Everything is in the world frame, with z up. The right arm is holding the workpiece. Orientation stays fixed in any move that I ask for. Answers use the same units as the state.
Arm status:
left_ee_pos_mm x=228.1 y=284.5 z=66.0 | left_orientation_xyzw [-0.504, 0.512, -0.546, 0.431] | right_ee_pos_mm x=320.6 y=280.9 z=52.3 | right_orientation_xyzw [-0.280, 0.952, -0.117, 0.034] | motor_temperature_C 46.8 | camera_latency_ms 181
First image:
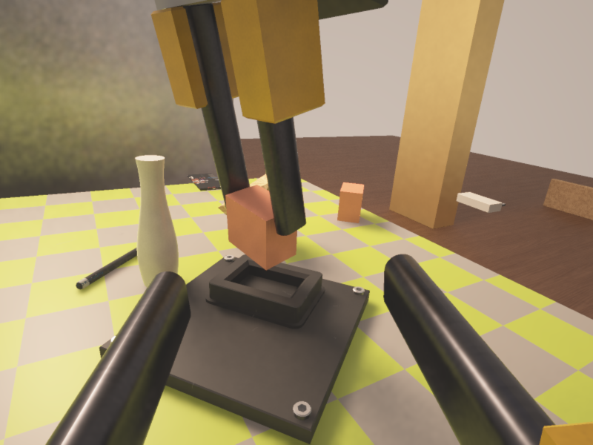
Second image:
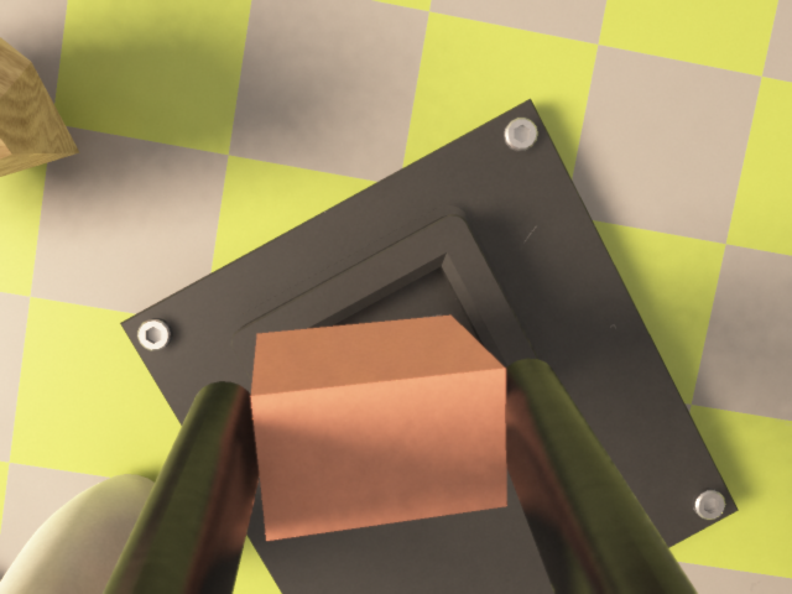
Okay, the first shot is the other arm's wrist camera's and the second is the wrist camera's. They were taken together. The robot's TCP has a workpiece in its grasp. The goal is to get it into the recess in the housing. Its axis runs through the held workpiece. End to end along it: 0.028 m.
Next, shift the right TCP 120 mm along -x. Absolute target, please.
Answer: x=200.6 y=280.9 z=52.3
